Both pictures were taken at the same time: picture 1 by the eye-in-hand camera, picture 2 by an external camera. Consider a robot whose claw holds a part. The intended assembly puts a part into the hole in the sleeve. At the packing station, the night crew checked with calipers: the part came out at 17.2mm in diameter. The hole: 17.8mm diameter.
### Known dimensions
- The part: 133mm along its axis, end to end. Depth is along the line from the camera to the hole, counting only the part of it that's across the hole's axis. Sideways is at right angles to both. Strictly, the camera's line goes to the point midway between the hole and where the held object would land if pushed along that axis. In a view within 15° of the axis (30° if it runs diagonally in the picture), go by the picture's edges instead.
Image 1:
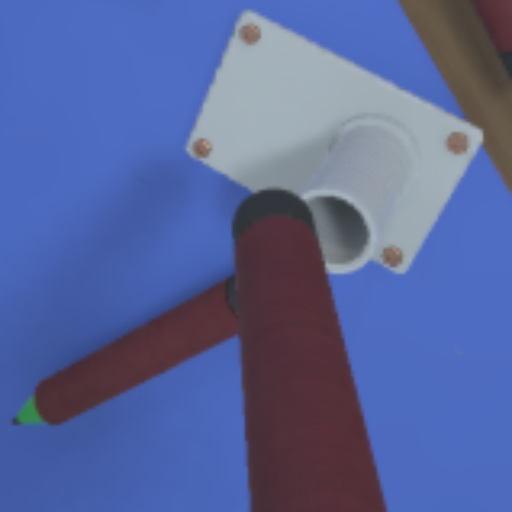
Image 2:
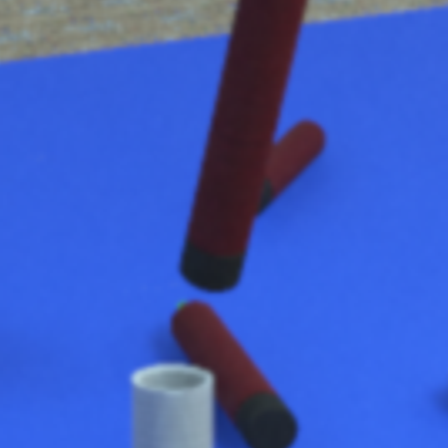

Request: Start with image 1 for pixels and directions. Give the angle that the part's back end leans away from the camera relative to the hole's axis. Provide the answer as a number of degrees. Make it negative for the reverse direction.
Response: -11

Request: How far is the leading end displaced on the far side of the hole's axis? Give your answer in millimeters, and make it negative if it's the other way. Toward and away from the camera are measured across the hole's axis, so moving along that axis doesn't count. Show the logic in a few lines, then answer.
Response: Image 1: leading end at [272, 223], hole at [330, 231]
Image 2: leading end at [209, 275], hole at [172, 378]
Let g be the gap along the axis, d the offset away from image 1's camera, and s the offset to the right in image 1
s ≈ -11.5 mm
In image 1 it looks 5.0 mm out along the axis: 0.52 g + 0.85 d + 0.04 s = 5.0
In image 2 it looks 27.8 mm out along the axis: 0.95 g + 0.02 d - 0.32 s = 27.8
Solving: g = 25.6 mm, d = -9.2 mm
So: -9.2

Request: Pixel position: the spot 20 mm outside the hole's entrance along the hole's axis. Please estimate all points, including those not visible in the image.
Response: [305, 272]

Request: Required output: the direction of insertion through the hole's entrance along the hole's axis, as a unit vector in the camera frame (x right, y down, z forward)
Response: [0.39, -0.28, 0.88]

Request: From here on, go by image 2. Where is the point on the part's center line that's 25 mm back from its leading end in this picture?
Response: [226, 200]

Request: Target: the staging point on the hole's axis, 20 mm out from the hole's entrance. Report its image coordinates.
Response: [172, 307]

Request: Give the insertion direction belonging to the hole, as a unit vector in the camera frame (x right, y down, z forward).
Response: [-0.04, 0.92, 0.39]

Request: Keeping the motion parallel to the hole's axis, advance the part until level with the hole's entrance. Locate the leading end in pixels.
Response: [207, 365]

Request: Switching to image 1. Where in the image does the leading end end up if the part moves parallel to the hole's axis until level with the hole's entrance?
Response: [307, 175]
